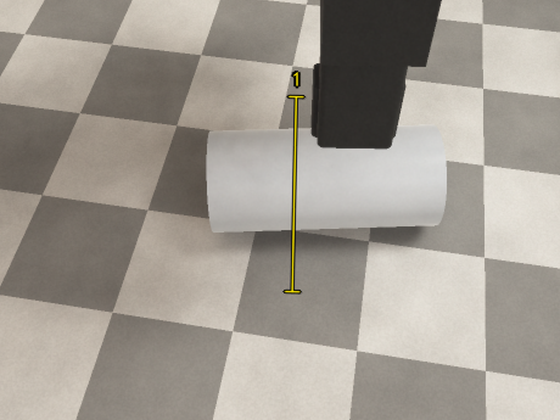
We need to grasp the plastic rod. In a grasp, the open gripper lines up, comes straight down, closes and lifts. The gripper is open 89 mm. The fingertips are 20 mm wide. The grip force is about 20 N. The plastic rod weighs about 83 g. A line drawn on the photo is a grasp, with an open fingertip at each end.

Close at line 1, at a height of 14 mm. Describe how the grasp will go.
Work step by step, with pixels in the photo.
Open fingertips: (292, 291) and (296, 96)
Way in: clear.
The fingers overlap it by 24 mm from their tips.
Width at the pads: 37 mm
Once gripped, the pads press on it head-on.
Weight: about 83 g
Center of mass: (323, 178), 11 mm horizontally from the middle of where it's gripped
The pads can hold that.
Answer: It's held firmly, and lifts cleanly.
